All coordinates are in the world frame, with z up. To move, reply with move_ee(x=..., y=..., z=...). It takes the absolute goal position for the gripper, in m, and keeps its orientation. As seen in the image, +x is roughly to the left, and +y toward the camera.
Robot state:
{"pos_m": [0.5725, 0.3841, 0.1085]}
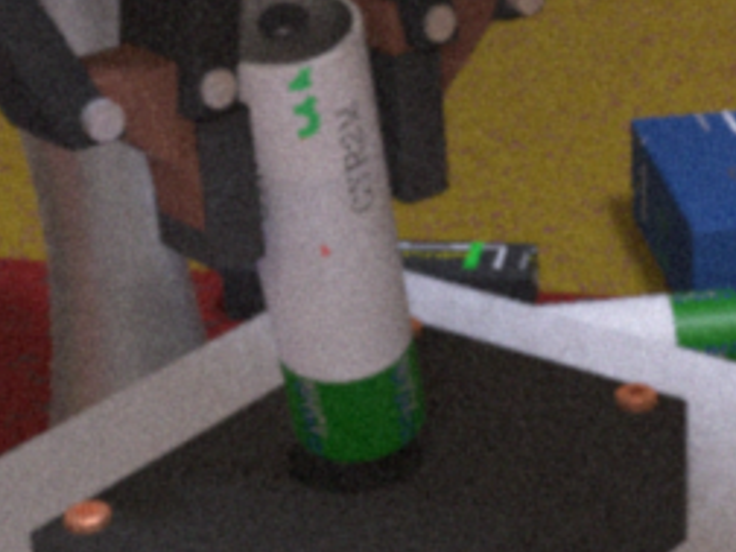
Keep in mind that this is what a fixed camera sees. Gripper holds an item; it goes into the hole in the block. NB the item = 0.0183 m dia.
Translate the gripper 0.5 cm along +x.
move_ee(x=0.5775, y=0.3841, z=0.1085)
